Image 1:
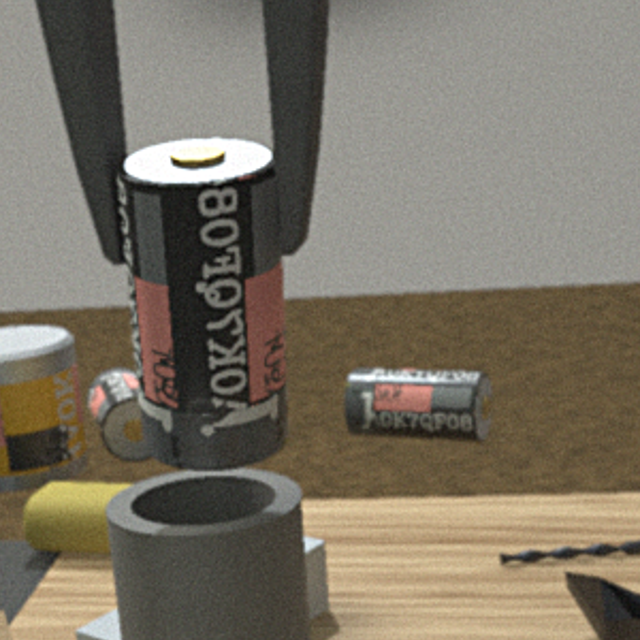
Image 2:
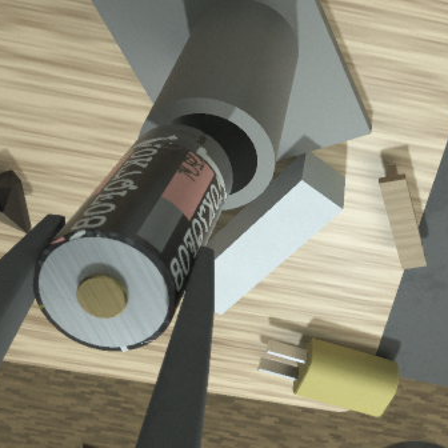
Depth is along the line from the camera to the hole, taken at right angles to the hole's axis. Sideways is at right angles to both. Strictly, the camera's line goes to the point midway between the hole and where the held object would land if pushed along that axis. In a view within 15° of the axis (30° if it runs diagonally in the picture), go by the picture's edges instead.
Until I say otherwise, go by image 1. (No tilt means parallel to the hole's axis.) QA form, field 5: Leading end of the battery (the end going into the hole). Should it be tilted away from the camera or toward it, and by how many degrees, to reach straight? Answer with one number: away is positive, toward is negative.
-11°
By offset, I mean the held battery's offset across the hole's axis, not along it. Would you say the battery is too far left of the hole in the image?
No
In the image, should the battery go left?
Yes
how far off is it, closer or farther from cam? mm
closer, 4 mm
